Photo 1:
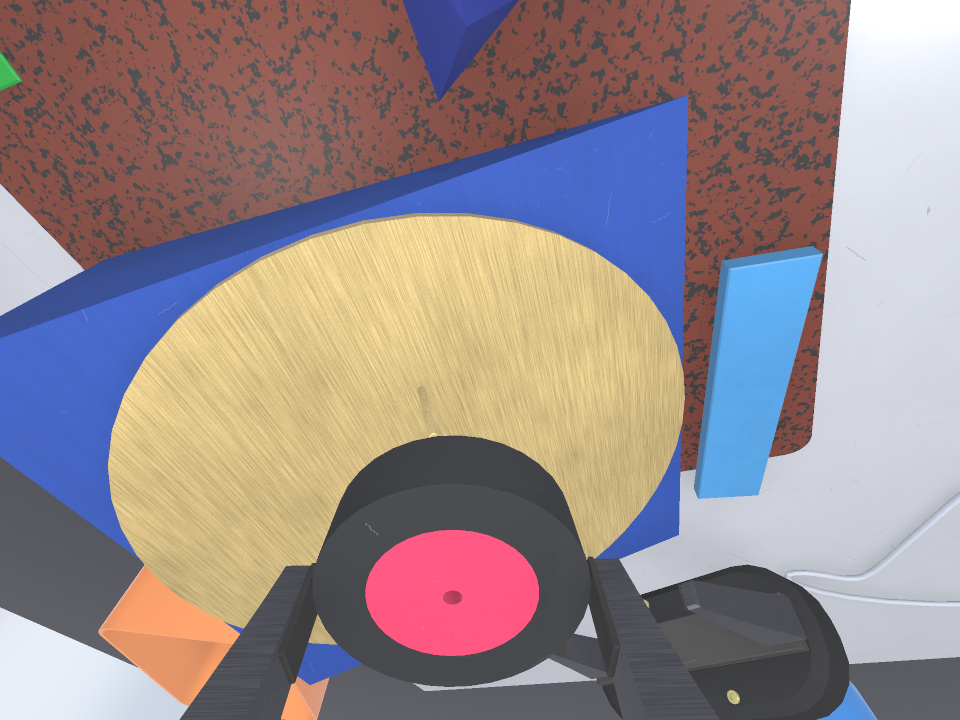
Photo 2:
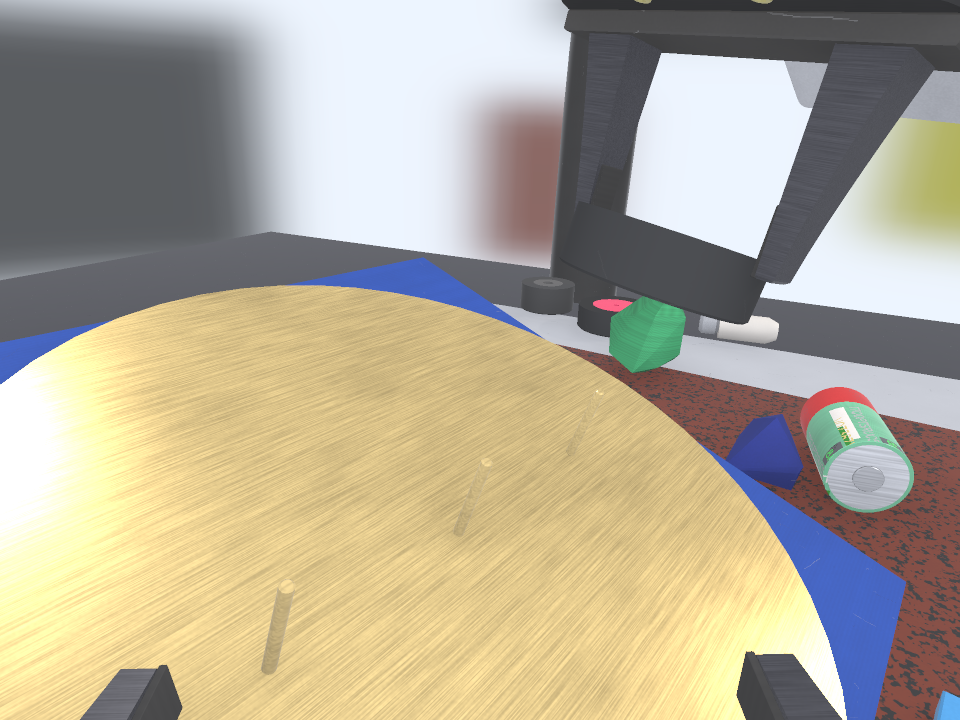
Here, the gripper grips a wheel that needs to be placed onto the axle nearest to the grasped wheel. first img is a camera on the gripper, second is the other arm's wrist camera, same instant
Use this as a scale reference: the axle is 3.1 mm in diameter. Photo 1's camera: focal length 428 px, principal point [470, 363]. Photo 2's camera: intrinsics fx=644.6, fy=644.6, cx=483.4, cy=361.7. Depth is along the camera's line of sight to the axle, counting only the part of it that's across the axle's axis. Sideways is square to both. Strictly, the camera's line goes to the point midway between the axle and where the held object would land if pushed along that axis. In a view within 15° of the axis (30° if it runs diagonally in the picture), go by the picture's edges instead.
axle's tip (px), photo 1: [433, 437]
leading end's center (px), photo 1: [454, 534]
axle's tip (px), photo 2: [600, 391]
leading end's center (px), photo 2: [650, 289]
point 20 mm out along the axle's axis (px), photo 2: [625, 340]
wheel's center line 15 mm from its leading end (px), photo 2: [669, 241]
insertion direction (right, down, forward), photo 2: [-0.29, 0.80, 0.52]
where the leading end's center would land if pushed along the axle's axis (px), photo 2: [601, 388]
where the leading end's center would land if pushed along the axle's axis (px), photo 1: [430, 435]
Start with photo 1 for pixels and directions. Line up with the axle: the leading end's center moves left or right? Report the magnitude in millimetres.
right, 0.9 mm
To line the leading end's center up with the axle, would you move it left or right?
right
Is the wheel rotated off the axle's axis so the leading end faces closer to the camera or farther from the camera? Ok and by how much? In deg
farther, 12 degrees
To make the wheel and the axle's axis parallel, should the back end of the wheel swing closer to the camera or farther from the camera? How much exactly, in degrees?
farther, 12 degrees
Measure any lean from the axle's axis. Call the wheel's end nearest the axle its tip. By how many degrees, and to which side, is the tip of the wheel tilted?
11° to the right
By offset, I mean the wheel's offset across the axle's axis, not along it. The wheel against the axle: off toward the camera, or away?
toward the camera
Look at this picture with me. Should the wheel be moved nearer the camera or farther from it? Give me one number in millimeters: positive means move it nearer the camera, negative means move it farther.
-1.5 mm
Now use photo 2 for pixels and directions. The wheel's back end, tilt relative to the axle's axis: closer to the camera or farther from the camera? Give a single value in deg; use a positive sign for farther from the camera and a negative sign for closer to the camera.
+16
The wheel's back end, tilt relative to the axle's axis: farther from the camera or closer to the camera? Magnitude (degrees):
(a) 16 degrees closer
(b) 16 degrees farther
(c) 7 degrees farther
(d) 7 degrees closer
b
